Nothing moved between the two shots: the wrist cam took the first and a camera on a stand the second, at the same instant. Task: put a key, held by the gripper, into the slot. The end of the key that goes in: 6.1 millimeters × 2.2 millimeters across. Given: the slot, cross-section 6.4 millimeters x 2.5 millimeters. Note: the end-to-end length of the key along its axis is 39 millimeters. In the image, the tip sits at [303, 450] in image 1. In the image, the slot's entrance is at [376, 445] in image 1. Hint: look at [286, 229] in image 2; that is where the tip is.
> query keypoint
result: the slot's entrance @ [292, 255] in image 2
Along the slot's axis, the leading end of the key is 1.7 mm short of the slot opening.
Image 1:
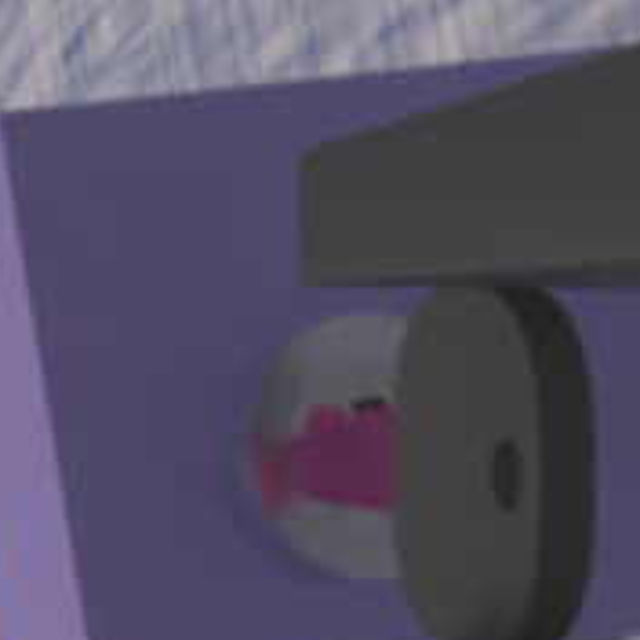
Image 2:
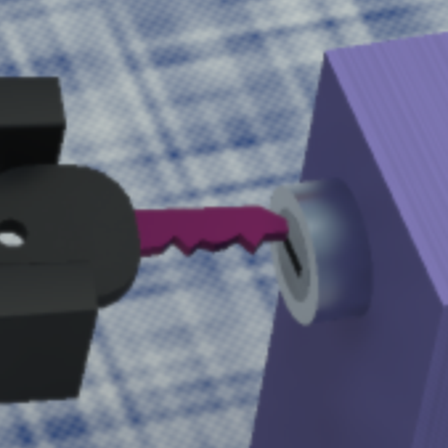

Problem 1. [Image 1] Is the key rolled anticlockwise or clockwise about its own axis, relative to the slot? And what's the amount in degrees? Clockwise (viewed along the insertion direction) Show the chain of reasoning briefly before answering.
Across its tip, its midline runs from [303, 464] to [303, 436]
Matched to the slot, that would run from [304, 463] to [301, 436]
So it's rolled about 8° clockwise
Answer: 8 degrees clockwise

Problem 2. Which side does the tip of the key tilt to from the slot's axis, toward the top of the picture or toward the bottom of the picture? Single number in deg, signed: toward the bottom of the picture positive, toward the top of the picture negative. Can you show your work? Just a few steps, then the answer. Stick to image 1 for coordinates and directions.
Tip at [303, 450]
30 mm back along its center line: [493, 470]
If it were straight, that would be at [484, 390]
The difference has a component of 78.1 px toward the bottom of the picture
At about 18.2 px/mm, that's 78.1 / 18.2 = 4.3 mm
Its rear end leans asin(4.3 / 30) = 8° that way, so its tip points toward the top of the picture
Answer: -8

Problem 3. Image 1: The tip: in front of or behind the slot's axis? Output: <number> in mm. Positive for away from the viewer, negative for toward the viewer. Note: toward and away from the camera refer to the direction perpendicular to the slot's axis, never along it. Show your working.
Image 1: tip at [303, 450], slot at [376, 445]
Image 2: tip at [286, 229], slot at [292, 255]
Let g be the gap along the axis, d the offset away from image 1's camera, and s the offset downward in image 1
s ≈ -1.2 mm
In image 1 it looks -4.7 mm out along the axis: 0.38 g + 0.93 d + 0.01 s = -4.7
In image 2 it looks 0.2 mm out along the axis: 0.95 g + 0.21 d + 0.22 s = 0.2
Solving: g = 1.8 mm, d = -5.8 mm
Answer: -5.8
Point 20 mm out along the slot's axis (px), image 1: [496, 408]
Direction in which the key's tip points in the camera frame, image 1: [-0.33, 0.00, 0.94]
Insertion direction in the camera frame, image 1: [-0.32, 0.14, 0.94]
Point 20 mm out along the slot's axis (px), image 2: [142, 278]
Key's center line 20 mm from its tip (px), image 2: [129, 235]
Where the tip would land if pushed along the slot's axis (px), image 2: [299, 227]
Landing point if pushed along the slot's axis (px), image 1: [294, 452]
